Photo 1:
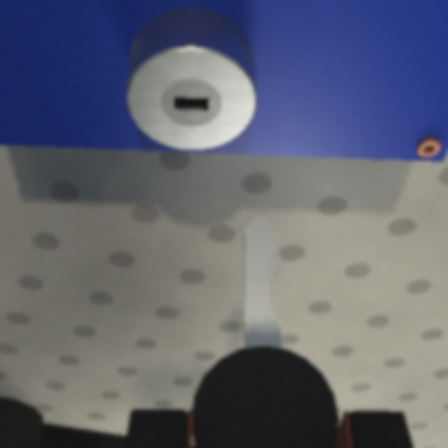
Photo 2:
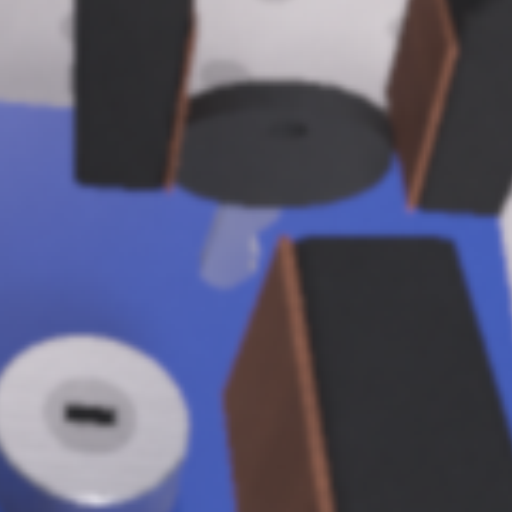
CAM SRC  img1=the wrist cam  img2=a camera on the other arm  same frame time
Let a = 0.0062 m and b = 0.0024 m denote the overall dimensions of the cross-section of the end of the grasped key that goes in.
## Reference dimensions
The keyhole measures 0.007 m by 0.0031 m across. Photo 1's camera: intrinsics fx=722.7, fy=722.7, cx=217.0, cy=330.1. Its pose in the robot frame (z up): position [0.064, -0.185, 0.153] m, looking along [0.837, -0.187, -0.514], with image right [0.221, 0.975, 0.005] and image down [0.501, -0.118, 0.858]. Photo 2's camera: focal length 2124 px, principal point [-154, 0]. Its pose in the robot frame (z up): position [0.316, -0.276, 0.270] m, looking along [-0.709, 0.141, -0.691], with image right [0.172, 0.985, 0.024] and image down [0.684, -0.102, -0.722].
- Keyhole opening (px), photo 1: [191, 103]
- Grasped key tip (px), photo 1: [261, 219]
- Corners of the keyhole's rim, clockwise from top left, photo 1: [174, 96], [209, 98], [208, 110], [174, 109]
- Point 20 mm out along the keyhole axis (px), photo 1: [190, 178]
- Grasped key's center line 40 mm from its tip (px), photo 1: [264, 443]
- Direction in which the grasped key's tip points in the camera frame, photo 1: [0.00, -0.97, 0.25]
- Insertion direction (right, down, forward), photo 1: [0.00, -0.86, 0.51]
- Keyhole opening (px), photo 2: [89, 415]
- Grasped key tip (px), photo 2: [222, 277]
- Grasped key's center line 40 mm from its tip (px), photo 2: [281, 130]
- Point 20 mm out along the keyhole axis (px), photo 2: [106, 320]
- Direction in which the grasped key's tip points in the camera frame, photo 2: [0.00, 0.50, 0.87]
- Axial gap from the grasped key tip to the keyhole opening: 30 mm
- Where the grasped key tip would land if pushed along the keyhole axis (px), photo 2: [188, 421]
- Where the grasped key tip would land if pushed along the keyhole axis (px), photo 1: [255, 103]
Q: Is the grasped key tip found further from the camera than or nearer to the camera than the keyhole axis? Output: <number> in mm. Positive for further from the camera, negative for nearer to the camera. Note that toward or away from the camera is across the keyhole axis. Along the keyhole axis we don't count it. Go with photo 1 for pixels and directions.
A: 0
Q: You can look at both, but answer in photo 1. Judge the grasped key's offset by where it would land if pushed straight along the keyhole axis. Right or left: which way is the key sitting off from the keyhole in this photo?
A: right
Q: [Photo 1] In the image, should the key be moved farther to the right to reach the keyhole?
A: No
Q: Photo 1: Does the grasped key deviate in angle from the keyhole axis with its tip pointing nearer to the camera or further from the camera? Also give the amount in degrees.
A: Nearer, 16°
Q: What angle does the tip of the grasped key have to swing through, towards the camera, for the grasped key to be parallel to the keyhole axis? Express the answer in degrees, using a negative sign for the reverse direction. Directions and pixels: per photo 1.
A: -16
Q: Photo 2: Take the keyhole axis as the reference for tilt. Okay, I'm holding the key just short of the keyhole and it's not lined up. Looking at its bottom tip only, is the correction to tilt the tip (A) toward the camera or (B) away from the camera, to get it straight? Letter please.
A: A
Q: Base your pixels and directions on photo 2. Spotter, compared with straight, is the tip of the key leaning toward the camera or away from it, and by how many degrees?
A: Away from the camera, 16°
